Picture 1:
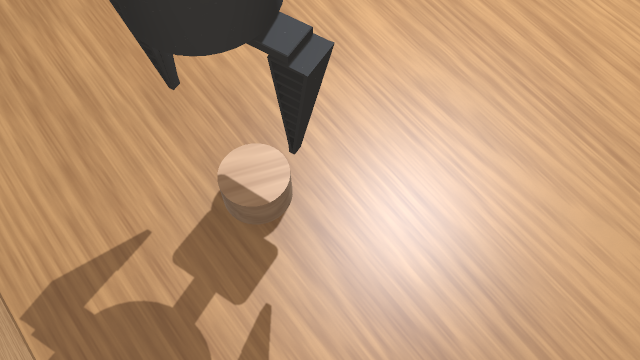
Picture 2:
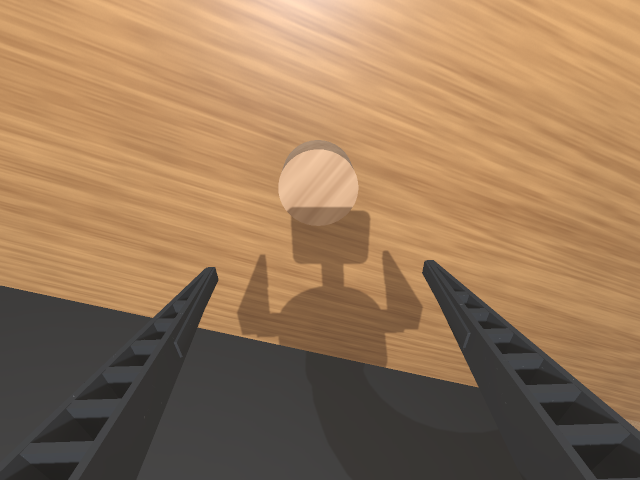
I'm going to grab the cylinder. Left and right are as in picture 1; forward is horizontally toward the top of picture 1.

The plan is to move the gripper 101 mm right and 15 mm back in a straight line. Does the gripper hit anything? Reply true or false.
false
